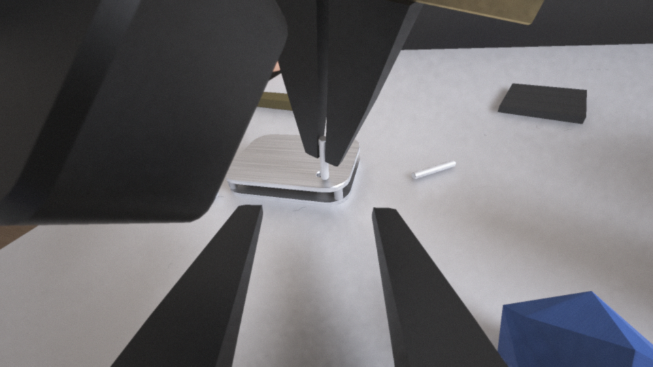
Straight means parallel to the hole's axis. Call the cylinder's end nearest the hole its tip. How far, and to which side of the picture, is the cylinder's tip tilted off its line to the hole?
2° to the left
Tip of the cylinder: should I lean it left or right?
Right.
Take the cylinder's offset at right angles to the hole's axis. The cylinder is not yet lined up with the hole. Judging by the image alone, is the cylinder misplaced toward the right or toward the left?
Toward the right
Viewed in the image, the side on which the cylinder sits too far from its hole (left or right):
Right
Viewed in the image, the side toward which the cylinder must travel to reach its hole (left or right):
Left
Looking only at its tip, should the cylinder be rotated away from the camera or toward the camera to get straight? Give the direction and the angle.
Toward the camera, 16°
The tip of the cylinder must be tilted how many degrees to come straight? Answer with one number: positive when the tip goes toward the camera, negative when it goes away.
+16°
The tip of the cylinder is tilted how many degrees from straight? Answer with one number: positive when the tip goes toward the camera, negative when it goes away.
-16°
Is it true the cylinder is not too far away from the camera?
Yes
